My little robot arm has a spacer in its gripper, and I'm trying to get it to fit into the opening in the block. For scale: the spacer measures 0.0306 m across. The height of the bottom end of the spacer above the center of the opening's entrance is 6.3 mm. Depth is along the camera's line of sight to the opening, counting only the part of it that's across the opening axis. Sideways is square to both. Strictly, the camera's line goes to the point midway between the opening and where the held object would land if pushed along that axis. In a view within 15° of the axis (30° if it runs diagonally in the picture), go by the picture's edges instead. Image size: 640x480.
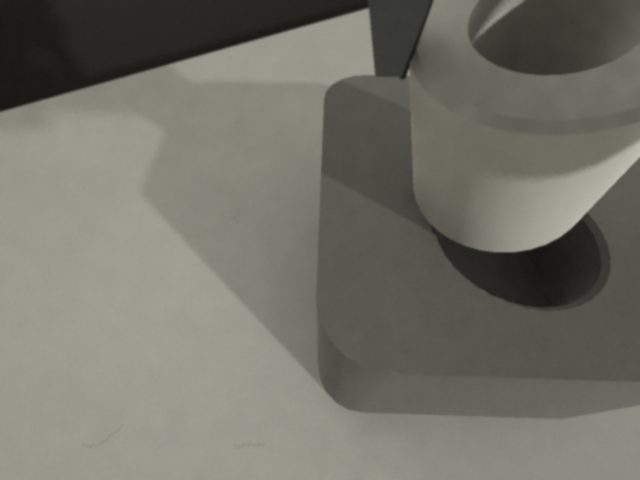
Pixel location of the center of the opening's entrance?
(516, 230)
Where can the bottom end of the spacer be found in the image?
(495, 178)
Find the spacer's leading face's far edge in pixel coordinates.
(534, 121)
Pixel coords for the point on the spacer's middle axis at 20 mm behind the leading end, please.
(523, 99)
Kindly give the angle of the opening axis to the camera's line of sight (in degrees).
46
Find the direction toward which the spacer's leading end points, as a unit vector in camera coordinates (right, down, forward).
[0.27, 0.39, 0.88]
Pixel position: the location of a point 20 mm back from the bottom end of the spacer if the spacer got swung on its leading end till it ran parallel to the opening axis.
(556, 78)
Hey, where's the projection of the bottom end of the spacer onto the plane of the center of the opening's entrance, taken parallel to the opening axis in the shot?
(481, 200)
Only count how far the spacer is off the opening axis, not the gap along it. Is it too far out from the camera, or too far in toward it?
Too far out from the camera, 3.0 mm.
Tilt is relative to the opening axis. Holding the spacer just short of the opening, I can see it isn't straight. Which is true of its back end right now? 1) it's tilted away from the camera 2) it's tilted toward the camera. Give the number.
2
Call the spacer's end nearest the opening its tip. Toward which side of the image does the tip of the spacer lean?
Right
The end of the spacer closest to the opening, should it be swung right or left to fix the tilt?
It should be swung left.
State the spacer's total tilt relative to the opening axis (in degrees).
19
